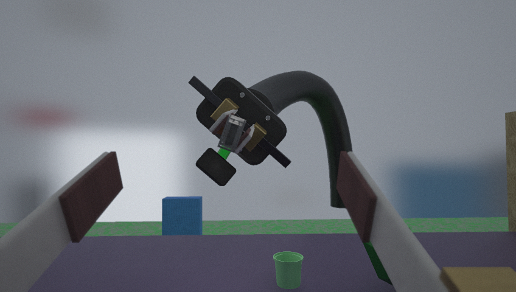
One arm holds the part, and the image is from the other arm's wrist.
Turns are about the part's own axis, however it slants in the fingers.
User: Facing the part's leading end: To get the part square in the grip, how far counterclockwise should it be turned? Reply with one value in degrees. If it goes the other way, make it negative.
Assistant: -20.8

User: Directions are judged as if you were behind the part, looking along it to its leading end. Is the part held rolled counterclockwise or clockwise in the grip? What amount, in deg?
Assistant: clockwise, 20.8°
